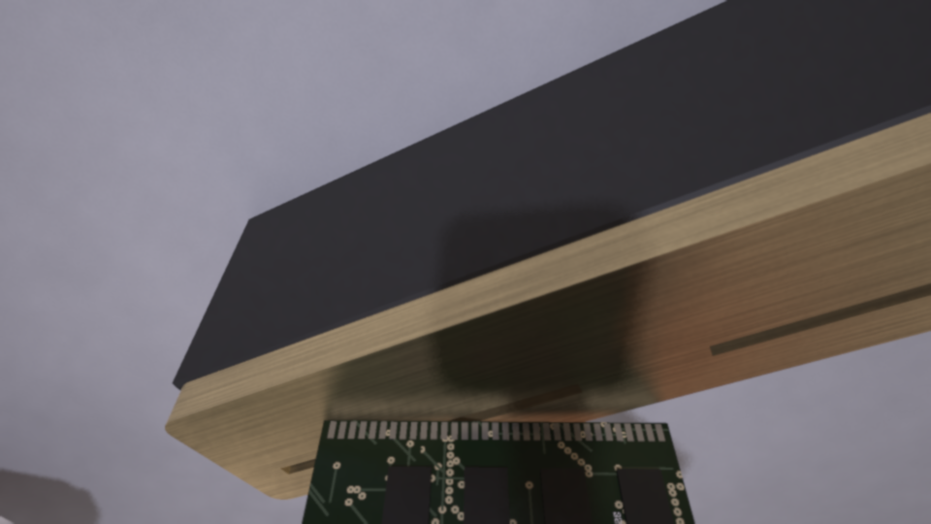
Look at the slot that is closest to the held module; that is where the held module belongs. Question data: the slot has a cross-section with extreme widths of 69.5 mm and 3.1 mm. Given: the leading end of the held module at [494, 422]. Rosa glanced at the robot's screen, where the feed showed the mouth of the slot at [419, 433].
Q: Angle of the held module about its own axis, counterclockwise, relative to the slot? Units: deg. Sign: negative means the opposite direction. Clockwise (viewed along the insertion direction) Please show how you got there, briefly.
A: Across its leading end, its midline runs from [331, 421] to [659, 424]
Matched to the slot, that would run from [357, 454] to [660, 384]
So it's rolled about 26° clockwise
=> -26
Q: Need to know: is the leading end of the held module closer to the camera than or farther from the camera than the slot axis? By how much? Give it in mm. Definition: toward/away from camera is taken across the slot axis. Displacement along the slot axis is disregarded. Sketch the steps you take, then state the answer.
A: Leading end at [494, 422], slot at [419, 433]
Gap along the axis ≈ 1.0 mm
Pushed straight in, it lands at [494, 418]
Its miss has a component of 14.5 px closer to the camera
Scale that way ≈ 2.68 px/mm
Offset = 14.5 / 2.68 = 5.4 mm
=> 5.4 mm closer
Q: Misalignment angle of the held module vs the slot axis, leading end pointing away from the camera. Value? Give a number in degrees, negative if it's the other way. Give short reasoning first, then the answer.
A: Leading end at [494, 422]
10 mm back along its center line: [496, 471]
If it were straight, that would be at [497, 470]
The difference has a component of 1.3 px farther from the camera
At about 2.66 px/mm, that's 1.3 / 2.66 = 0.5 mm
Its rear end leans asin(0.5 / 10) = 3° that way, so its leading end points closer to the camera
=> -3
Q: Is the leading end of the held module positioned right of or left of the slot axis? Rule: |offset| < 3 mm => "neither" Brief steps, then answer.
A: Leading end at [494, 422], slot at [419, 433]
Gap along the axis ≈ 1.0 mm
Pushed straight in, it lands at [494, 418]
Its miss has a component of 75.4 px right
Scale that way ≈ 4.91 px/mm
Offset = 75.4 / 4.91 = 15.4 mm
=> right
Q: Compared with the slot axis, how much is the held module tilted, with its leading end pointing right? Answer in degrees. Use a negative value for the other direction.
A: 1
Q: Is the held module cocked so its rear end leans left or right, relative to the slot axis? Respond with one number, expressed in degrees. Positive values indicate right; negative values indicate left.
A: -1
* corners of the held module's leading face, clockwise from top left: [330, 419], [660, 422], [658, 426], [331, 423]
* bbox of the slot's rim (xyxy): [279, 383, 582, 474]
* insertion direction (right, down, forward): [-0.01, -0.67, 0.75]
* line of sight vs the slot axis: 59°
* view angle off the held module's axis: 61°
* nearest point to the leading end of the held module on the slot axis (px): [419, 437]
